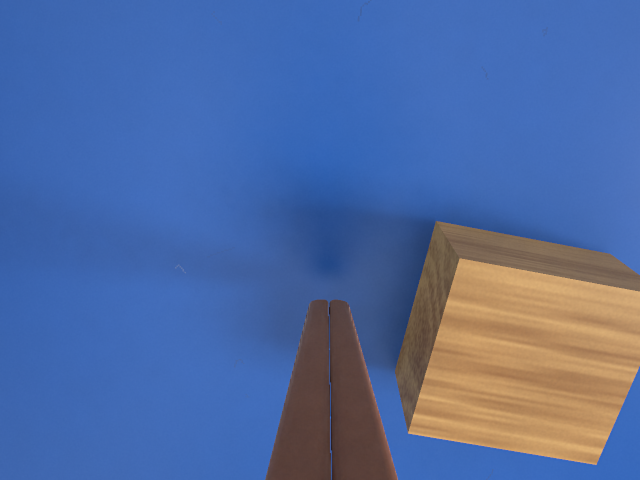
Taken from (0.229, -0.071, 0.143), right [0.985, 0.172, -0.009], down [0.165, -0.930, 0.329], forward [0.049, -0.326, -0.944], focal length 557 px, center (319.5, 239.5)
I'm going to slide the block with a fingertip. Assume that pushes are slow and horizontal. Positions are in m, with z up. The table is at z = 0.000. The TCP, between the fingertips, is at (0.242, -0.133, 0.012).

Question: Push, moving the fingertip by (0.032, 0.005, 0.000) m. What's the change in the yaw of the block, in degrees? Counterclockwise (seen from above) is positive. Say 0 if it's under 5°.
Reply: -8

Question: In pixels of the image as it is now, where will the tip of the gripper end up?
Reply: (455, 307)

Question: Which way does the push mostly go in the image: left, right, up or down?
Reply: right
